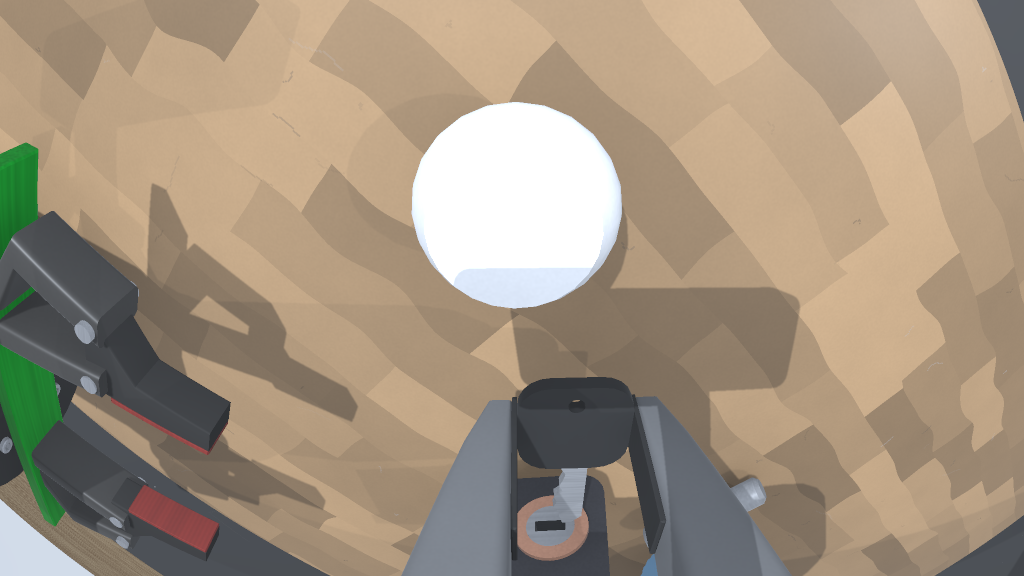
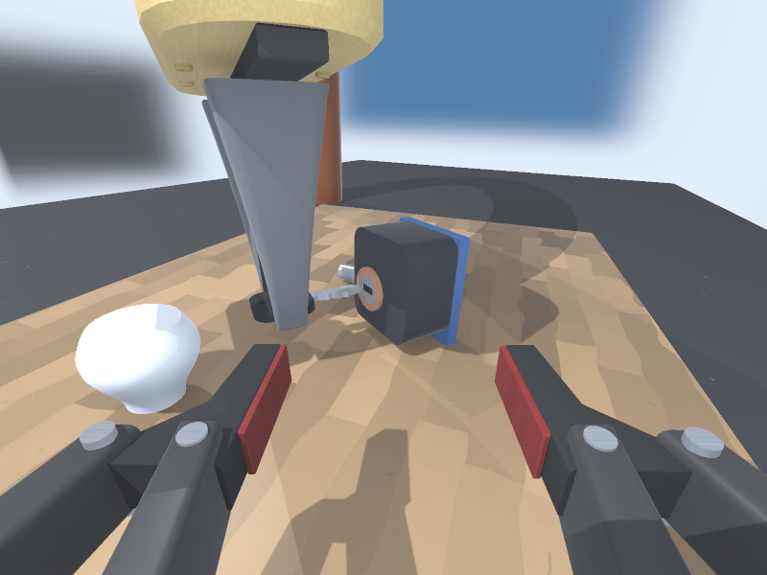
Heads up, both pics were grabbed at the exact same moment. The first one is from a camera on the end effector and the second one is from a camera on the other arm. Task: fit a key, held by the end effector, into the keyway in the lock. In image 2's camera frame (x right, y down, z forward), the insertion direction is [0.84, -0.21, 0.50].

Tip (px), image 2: (359, 288)
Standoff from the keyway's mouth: 1.8 mm
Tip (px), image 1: (565, 518)

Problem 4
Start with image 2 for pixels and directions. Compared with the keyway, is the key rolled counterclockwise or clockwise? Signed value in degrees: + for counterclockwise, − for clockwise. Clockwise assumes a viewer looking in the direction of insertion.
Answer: 3
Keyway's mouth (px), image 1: (550, 525)

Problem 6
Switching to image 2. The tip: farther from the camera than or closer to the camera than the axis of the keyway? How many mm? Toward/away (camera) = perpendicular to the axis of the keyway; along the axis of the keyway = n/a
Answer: Farther, 4.6 mm
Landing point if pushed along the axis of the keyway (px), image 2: (362, 287)

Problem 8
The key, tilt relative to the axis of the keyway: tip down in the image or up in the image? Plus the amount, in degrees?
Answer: Down, 2°

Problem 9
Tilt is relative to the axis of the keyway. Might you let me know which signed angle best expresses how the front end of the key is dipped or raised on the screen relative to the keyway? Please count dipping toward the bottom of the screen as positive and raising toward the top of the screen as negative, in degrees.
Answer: +2°
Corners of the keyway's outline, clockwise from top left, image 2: (363, 282), (372, 289), (372, 296), (363, 289)
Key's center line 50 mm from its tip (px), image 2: (255, 308)
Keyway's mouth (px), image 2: (367, 289)

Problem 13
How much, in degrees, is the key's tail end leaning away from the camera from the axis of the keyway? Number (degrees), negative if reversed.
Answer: 8

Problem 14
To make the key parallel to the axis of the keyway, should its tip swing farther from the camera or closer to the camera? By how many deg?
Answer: Farther, 8°
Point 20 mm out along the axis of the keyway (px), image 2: (330, 298)
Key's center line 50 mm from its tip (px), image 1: (577, 388)

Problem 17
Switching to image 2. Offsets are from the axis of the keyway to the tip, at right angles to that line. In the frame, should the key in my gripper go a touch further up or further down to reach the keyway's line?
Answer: down

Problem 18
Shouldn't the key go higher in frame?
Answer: No
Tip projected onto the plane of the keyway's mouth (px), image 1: (566, 521)
